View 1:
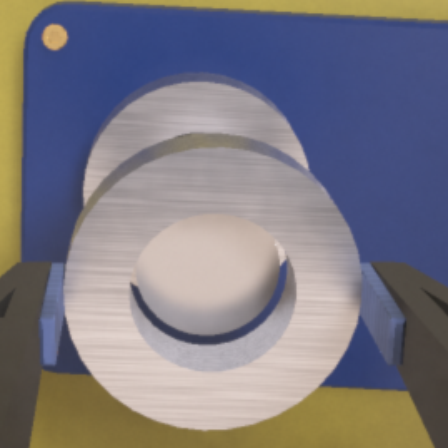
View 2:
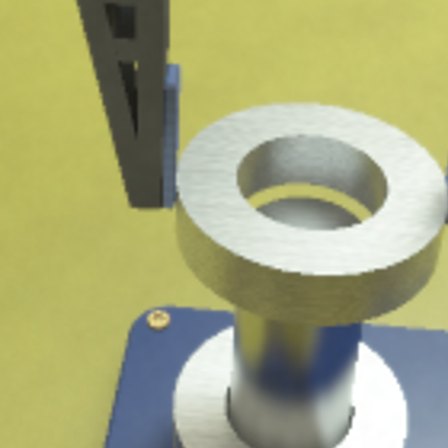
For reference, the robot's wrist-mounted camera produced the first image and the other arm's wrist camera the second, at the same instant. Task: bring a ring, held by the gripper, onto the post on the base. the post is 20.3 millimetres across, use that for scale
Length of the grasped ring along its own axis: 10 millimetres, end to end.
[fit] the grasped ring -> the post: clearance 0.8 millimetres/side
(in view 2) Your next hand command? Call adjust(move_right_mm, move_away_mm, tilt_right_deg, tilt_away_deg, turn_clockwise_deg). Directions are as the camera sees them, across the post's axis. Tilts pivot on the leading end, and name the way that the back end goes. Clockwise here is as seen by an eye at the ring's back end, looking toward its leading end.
adjust(0.0, -0.2, -1, -1, 0)
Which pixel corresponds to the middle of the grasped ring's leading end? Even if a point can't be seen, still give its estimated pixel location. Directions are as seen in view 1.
(208,271)
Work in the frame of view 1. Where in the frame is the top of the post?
(207,268)
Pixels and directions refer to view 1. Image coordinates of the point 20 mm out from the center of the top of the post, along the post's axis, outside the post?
(215,322)
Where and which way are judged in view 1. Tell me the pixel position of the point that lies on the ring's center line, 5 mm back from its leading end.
(210,283)
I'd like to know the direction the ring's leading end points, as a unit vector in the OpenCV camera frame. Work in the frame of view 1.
[0.00, -0.32, 0.95]
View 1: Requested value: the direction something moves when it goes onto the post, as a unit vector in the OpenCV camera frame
[0.01, -0.35, 0.94]
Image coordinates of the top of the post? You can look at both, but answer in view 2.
(305,241)
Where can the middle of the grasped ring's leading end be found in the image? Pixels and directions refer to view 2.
(306,230)
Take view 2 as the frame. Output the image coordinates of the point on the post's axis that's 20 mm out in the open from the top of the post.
(316,134)
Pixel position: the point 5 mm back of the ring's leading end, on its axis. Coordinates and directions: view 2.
(309,204)
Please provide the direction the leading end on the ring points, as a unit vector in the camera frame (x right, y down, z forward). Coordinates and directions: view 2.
[-0.04, 0.84, 0.53]
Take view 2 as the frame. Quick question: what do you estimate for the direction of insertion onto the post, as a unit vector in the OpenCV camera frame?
[-0.03, 0.83, 0.55]
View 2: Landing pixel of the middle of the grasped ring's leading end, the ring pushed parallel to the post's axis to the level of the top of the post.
(305,240)
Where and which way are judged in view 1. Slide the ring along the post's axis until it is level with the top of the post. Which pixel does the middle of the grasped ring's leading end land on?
(207,267)
